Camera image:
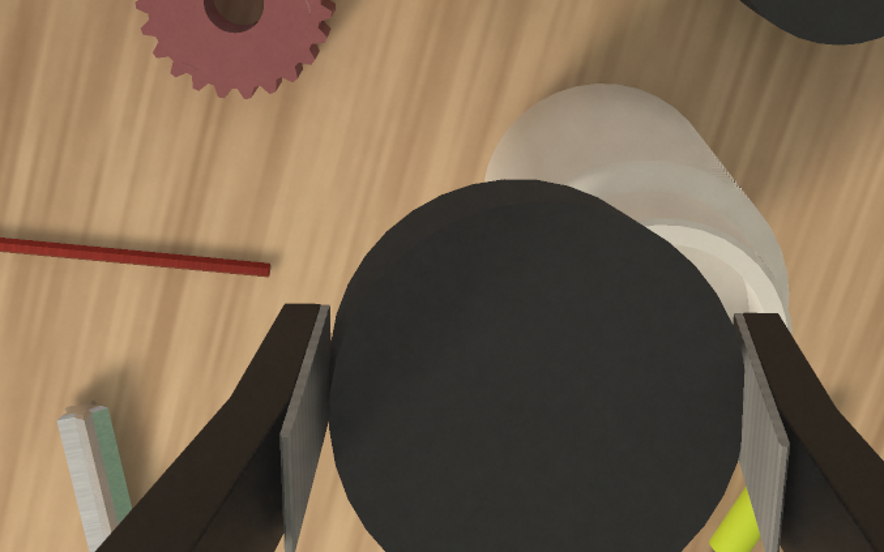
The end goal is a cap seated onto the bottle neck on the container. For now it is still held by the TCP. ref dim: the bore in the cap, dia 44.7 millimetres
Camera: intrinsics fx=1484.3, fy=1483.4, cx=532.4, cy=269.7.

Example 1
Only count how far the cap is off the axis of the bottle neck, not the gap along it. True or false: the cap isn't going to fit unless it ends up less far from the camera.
False

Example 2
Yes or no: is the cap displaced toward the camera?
Yes

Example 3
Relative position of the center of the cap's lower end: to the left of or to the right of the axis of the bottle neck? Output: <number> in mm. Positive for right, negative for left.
-20

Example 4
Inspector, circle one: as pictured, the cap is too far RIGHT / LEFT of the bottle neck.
Left

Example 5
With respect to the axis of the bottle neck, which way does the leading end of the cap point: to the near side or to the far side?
far side

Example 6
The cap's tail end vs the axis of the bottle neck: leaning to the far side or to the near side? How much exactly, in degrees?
6° to the near side

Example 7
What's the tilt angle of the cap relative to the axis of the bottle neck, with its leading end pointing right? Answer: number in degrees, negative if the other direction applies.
-6
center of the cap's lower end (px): (515, 361)
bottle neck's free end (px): (658, 351)
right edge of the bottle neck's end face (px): (785, 317)
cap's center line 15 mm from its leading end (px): (529, 389)
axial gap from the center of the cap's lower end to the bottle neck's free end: 42 mm
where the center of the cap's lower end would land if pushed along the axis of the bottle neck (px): (503, 268)
